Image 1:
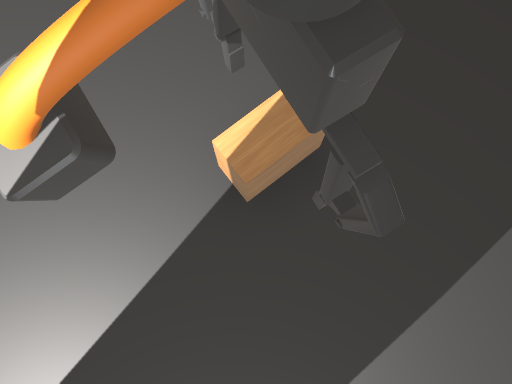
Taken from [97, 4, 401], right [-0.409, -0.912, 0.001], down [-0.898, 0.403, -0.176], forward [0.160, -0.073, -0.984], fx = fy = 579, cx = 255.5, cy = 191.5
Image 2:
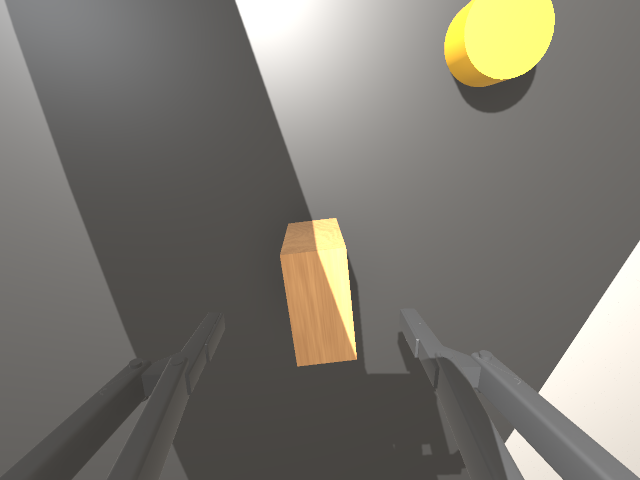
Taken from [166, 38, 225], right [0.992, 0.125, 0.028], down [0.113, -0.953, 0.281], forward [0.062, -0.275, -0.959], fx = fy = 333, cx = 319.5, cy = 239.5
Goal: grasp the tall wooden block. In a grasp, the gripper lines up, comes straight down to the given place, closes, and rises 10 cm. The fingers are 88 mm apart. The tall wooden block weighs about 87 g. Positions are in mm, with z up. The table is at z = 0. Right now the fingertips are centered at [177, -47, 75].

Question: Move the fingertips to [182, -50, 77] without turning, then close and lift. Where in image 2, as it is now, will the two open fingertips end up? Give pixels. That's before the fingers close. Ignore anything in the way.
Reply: [233, 330] and [409, 326]

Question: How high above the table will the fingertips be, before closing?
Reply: 77 mm

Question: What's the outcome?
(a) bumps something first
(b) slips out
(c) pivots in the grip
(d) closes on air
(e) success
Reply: d

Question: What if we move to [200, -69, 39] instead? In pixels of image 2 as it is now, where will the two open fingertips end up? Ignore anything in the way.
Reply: [273, 326] and [413, 323]

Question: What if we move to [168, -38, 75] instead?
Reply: [205, 302] and [383, 299]

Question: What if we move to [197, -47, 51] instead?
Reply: [269, 303] and [421, 300]

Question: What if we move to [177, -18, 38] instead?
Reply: [242, 244] and [392, 242]

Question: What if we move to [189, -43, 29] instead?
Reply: [261, 279] and [400, 276]

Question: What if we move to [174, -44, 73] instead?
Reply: [218, 312] and [392, 309]

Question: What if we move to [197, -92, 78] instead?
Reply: [256, 403] and [420, 399]

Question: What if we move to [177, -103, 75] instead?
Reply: [219, 411] and [380, 406]
